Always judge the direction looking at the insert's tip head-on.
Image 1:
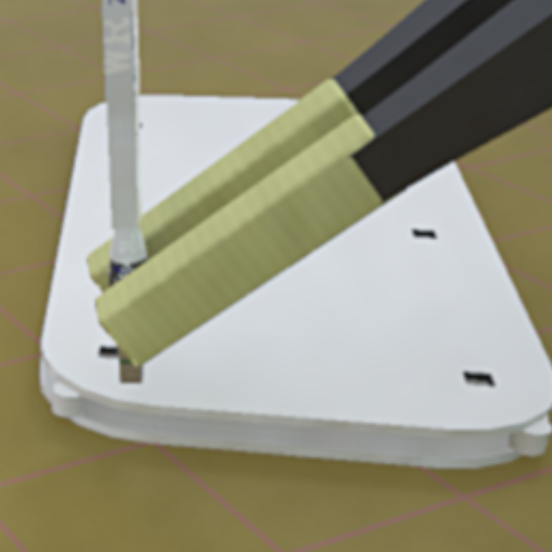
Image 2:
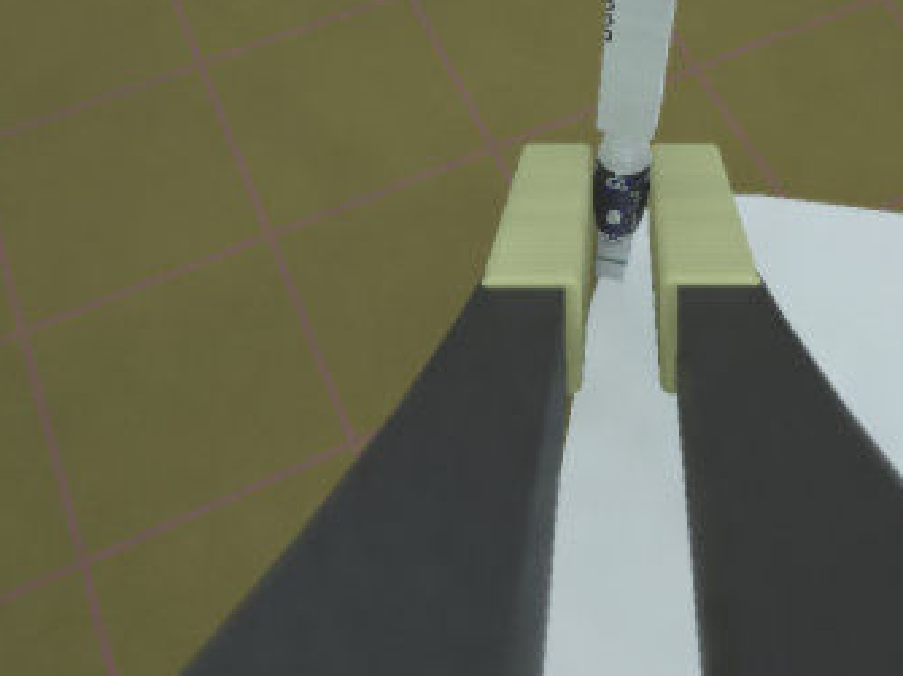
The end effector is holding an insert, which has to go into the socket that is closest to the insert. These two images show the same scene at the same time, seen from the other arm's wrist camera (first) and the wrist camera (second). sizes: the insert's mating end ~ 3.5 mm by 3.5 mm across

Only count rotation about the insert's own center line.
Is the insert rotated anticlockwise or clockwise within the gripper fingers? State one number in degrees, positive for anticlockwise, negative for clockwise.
12

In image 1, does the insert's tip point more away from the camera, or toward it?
away

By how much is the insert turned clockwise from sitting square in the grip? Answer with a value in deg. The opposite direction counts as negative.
-12
